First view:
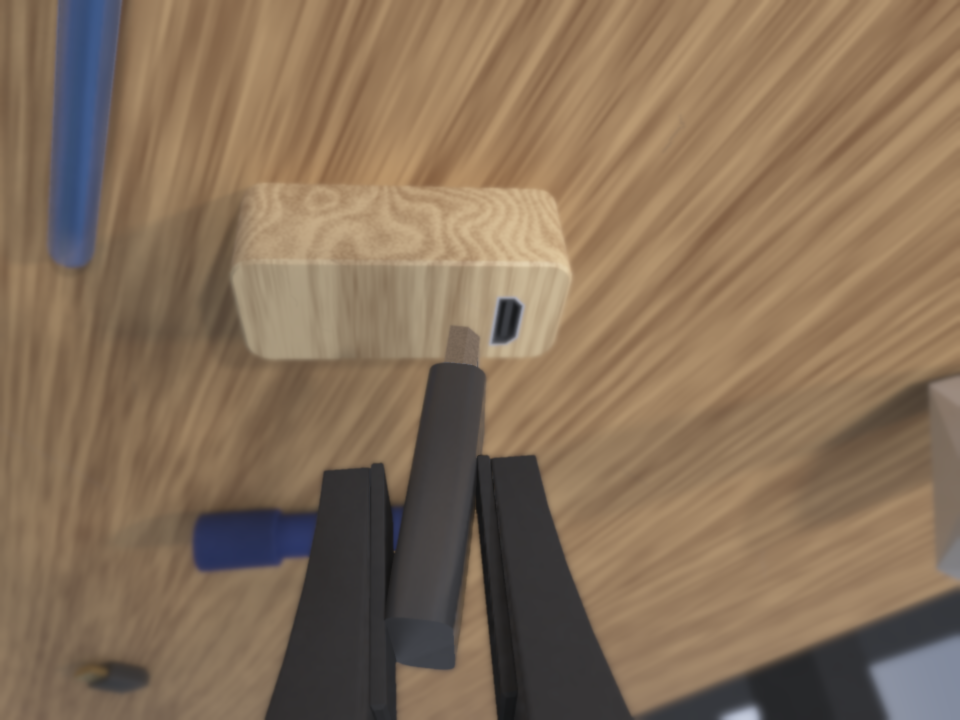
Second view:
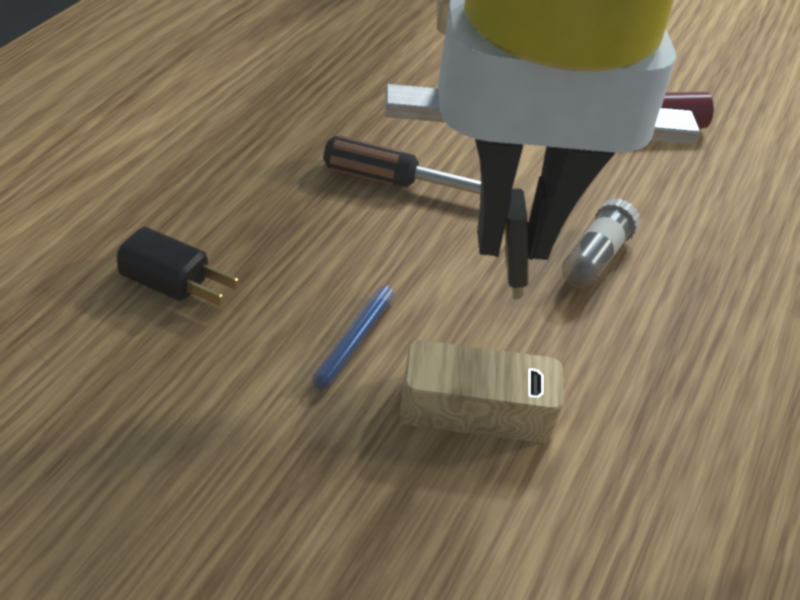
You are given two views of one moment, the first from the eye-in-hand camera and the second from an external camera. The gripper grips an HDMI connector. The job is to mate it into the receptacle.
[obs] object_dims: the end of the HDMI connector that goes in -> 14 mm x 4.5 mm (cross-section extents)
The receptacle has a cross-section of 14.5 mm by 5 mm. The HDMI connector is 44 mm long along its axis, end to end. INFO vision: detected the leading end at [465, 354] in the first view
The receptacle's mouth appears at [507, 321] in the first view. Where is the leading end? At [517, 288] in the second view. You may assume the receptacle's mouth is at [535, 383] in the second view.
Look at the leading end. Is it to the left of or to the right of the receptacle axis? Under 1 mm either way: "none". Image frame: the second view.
left
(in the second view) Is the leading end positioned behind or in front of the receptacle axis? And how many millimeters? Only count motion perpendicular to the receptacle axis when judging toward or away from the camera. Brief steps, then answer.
The second view: leading end at [517, 288], receptacle at [535, 383]
The first view: leading end at [465, 354], receptacle at [507, 321]
Let g be the gap along the axis, d the offset away from the second view's camera, and s the offset to the right in the second view
s ≈ -17.5 mm
In the second view it looks 35.8 mm out along the axis: 0.69 g + 0.72 d + 0.02 s = 35.8
In the first view it looks 4.1 mm out along the axis: 0.77 g - 0.59 d + 0.25 s = 4.1
Solving: g = 28.5 mm, d = 22.9 mm
Answer: behind, 22.9 mm
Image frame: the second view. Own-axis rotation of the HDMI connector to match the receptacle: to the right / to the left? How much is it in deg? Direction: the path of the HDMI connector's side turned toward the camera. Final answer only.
left, 5°
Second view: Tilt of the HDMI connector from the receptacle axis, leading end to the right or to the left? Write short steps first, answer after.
Leading end at [517, 288]
30 mm back along its center line: [516, 232]
If it were straight, that would be at [530, 232]
The difference has a component of 14.2 px to the left
At about 2.54 px/mm, that's 14.2 / 2.54 = 5.6 mm
Its back end leans asin(5.6 / 30) = 11° that way, so its leading end points to the right
Answer: right
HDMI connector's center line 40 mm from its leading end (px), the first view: [427, 608]
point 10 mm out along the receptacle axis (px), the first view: [512, 359]
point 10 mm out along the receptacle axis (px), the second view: [540, 366]
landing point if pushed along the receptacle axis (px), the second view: [505, 336]
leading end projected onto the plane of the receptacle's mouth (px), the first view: [453, 229]
